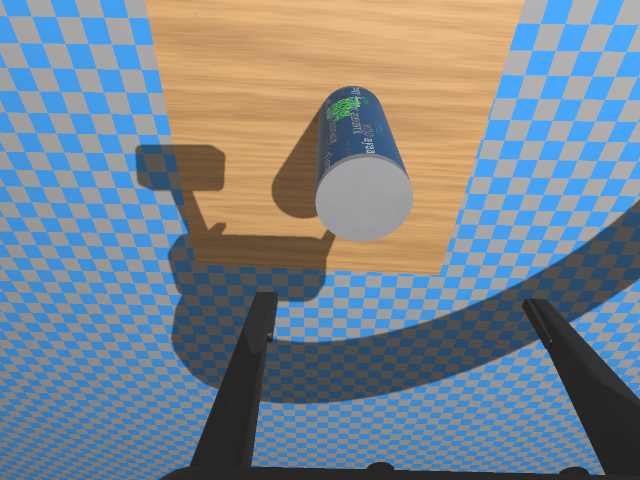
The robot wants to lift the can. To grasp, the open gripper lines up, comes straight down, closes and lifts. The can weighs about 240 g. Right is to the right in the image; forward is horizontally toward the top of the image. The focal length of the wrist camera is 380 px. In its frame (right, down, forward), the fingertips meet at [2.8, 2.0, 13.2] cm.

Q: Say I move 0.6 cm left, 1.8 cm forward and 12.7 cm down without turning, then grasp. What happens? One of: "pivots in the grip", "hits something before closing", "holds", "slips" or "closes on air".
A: slips

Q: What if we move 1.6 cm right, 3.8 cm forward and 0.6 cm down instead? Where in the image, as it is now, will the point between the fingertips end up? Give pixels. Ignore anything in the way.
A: [466, 194]

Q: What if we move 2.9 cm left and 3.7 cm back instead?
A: [318, 363]
